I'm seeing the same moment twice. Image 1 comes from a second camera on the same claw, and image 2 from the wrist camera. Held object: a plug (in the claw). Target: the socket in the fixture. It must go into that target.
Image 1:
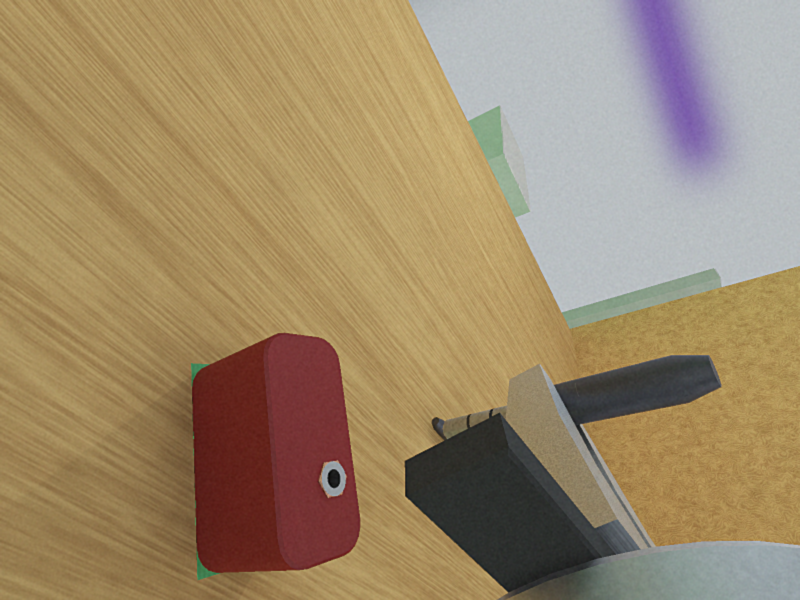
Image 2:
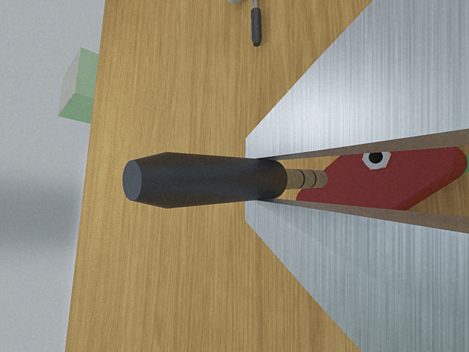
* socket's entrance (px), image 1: x=333, y=478
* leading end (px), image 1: x=447, y=430
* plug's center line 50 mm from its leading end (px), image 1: x=615, y=393
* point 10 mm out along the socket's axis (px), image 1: x=353, y=475
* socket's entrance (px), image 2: x=375, y=156
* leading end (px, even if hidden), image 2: x=320, y=178
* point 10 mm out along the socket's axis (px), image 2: x=368, y=155
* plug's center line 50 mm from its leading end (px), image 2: x=219, y=179
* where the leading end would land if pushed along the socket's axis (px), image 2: x=374, y=179
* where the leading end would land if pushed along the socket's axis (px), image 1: x=314, y=459
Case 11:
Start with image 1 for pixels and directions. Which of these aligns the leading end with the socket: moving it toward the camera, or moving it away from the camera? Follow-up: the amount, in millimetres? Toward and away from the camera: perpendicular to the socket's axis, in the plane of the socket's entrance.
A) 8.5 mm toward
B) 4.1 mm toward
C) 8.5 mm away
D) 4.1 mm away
C
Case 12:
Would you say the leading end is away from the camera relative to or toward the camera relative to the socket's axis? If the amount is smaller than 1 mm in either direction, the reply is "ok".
toward
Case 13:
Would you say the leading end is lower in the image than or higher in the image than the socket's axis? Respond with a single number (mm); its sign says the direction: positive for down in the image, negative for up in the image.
-7.9
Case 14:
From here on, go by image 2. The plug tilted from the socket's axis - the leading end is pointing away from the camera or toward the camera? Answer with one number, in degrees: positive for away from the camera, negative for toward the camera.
0
